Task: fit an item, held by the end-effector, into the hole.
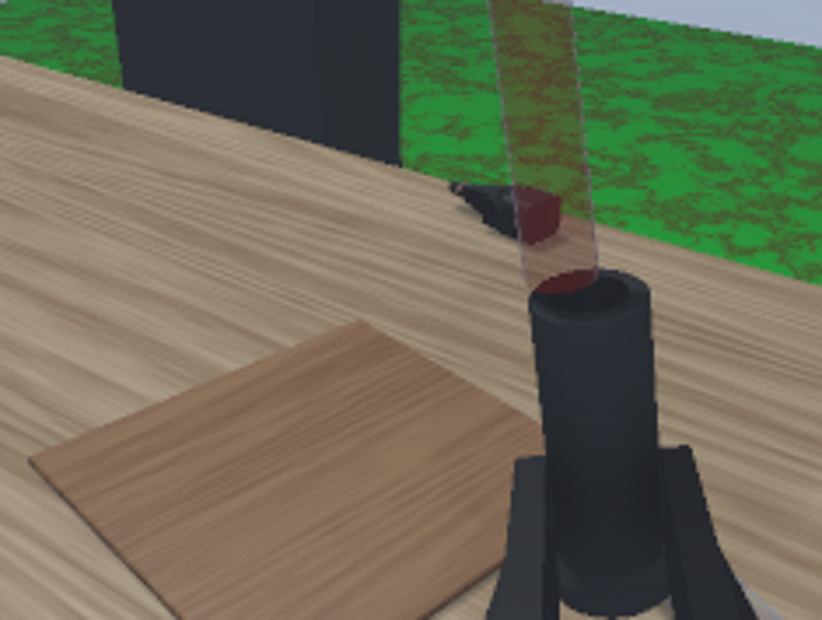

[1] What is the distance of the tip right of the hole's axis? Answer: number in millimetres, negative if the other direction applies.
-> -2.9

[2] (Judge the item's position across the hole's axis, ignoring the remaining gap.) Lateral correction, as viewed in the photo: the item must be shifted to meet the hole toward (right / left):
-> Right

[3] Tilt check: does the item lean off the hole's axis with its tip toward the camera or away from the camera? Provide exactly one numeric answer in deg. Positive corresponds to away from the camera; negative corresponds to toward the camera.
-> -7

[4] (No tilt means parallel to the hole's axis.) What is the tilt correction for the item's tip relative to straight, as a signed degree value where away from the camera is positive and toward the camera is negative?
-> +7°

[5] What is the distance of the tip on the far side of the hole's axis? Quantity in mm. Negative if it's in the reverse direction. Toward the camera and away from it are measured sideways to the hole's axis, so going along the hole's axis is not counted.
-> +2.3

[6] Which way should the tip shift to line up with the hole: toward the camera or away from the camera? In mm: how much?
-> 2.3 mm toward

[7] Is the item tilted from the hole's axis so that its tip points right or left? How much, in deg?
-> 1° right
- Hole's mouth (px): (588, 293)
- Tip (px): (561, 281)
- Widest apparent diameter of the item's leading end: 68 px
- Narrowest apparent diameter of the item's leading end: 22 px
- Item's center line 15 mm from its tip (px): (547, 153)
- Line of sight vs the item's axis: 71°
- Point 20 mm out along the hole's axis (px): (573, 121)
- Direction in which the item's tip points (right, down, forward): [0.13, 0.94, 0.31]
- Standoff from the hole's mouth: 0.6 mm
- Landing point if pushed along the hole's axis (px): (562, 286)
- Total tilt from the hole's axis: 7°
